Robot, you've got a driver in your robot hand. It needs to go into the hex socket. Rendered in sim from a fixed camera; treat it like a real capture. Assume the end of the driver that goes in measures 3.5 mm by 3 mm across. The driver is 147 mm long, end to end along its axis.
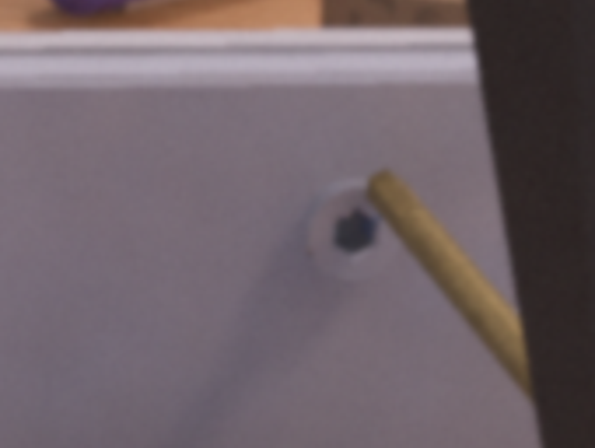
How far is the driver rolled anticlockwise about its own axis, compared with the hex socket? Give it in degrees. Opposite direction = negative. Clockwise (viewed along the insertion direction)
-0.3
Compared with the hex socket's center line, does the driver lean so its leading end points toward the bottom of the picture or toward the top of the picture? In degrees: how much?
2.0 degrees up
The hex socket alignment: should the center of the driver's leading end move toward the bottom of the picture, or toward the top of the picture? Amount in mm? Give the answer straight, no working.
4.0 mm down
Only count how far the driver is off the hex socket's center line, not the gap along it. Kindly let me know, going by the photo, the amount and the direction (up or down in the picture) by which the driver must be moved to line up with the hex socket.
Down, 4.0 mm
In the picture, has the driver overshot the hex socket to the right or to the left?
It has overshot to the right.
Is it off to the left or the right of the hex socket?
right
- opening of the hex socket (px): (356, 234)
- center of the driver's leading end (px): (383, 186)
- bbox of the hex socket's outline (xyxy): [335, 212, 377, 255]
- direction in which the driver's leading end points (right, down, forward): [-0.29, -0.37, 0.88]
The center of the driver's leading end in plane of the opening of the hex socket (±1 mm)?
yes
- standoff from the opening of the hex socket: 0.2 mm
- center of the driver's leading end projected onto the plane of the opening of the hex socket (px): (382, 186)
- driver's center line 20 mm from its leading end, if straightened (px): (460, 265)
